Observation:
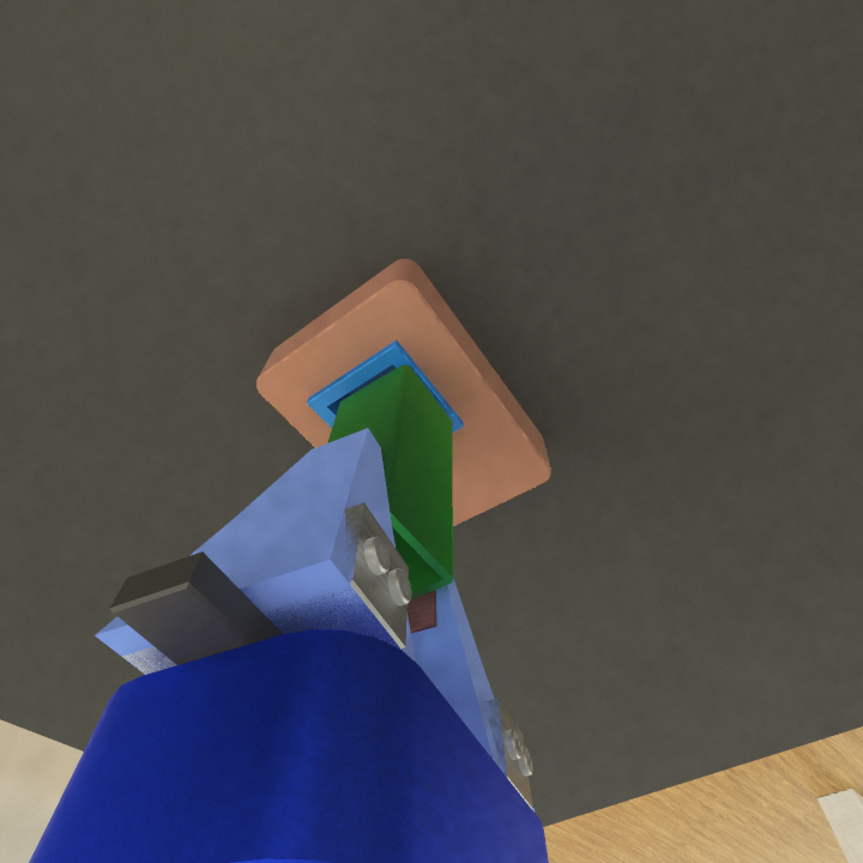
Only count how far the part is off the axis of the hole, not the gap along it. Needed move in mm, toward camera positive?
-4.4 mm
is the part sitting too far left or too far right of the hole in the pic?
too far right
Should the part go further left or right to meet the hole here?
left
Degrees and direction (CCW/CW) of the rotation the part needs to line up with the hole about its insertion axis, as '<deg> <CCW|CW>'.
2 CCW
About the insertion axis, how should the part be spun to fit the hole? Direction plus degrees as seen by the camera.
CCW 2°
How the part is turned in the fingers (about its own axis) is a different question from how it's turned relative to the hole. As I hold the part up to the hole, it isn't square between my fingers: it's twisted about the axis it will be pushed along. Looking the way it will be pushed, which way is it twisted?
Counterclockwise
